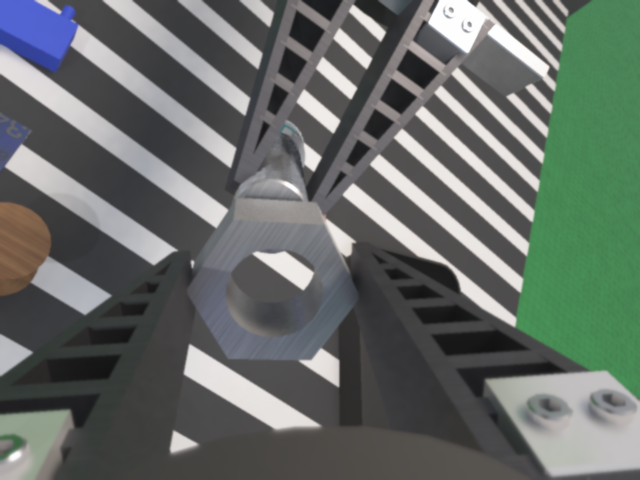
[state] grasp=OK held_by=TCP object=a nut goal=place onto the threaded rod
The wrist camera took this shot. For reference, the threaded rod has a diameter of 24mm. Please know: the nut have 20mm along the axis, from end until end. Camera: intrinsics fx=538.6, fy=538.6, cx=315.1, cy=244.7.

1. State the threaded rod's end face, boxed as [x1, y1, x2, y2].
[232, 181, 306, 252]
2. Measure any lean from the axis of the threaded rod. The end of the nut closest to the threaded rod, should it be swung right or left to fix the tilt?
It should be swung right.
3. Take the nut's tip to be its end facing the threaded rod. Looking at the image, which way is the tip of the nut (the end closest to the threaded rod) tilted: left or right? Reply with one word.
left
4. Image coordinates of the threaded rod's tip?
[269, 217]
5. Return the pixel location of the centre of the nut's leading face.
[272, 263]
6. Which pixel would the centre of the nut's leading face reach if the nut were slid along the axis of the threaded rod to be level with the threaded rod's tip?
[272, 256]
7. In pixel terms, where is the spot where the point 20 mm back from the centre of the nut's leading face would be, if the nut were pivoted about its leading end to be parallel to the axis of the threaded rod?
[271, 293]
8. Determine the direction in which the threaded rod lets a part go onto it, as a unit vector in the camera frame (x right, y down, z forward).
[-0.06, -0.35, 0.94]
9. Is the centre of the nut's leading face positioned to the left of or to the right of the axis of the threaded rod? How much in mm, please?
right, 1.6 mm
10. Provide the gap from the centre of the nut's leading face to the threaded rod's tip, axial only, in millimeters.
5.9 mm
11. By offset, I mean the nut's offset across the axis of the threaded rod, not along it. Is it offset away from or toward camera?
Away
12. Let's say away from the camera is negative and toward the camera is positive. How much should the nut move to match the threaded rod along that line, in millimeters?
+12.0 mm
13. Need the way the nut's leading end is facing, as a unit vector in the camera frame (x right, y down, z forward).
[-0.10, -0.34, 0.93]
